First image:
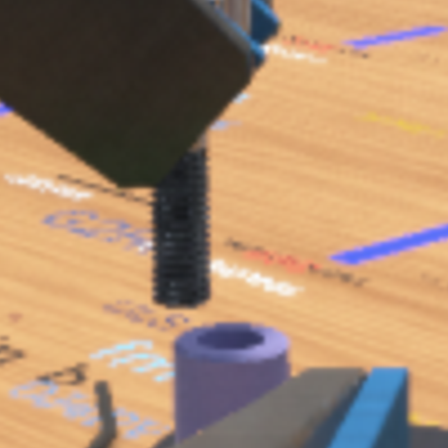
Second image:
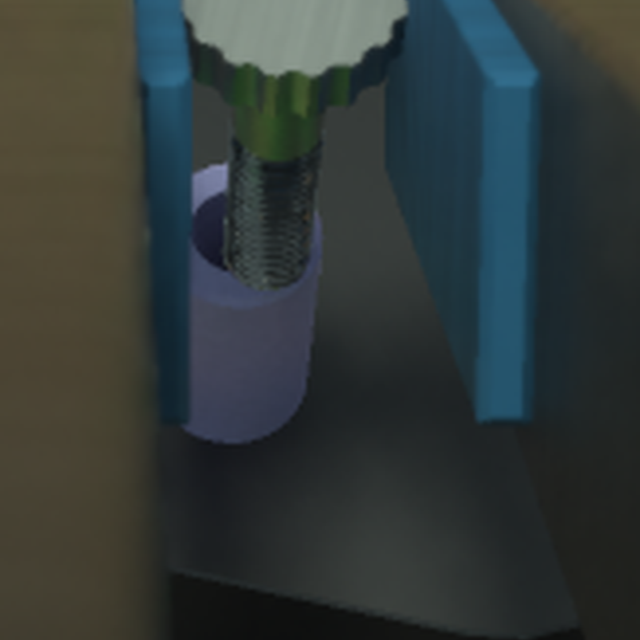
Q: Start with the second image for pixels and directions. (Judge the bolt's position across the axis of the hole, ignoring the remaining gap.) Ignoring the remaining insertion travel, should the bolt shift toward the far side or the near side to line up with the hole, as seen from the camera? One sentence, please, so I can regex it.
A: It should shift toward the far side.
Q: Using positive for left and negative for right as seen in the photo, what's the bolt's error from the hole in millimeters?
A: -1.7 mm
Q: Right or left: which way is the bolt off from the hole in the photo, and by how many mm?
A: Right, 1.7 mm
